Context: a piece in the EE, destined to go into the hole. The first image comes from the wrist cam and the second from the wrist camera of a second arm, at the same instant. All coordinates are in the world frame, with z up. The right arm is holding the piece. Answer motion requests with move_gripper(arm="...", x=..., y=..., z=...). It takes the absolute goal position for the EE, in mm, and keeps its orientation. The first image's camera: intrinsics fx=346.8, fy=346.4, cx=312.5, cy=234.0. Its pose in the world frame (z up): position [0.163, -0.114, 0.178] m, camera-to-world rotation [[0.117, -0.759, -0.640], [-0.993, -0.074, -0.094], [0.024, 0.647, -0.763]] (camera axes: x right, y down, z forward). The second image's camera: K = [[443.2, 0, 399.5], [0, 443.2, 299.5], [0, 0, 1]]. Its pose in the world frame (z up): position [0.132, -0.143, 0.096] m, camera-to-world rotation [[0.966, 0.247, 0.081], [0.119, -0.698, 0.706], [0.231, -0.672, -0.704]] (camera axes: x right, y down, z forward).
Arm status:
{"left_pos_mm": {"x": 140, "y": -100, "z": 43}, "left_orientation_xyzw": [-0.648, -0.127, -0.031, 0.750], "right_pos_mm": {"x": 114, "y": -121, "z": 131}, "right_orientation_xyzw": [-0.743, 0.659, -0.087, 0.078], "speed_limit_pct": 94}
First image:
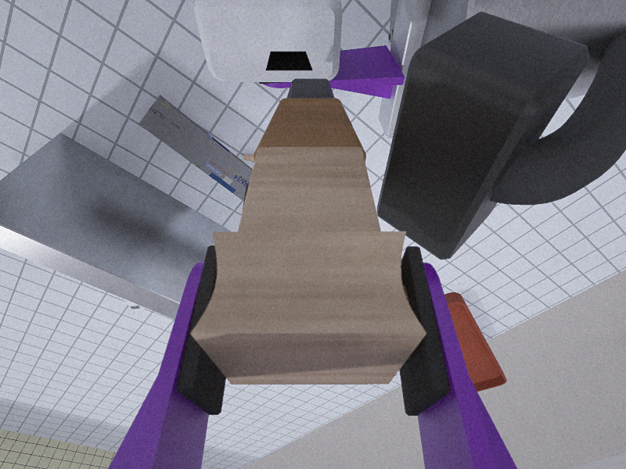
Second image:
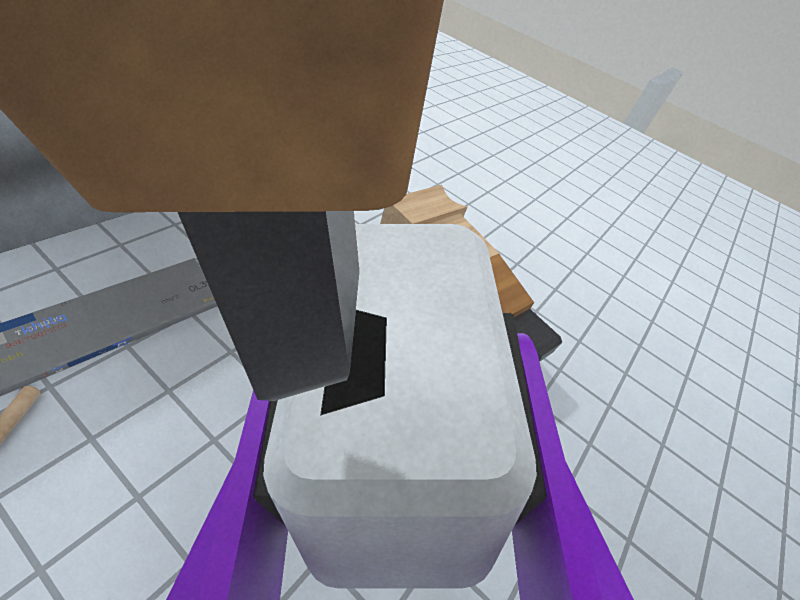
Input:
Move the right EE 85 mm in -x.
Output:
move_gripper(arm="right", x=29, y=-121, z=131)
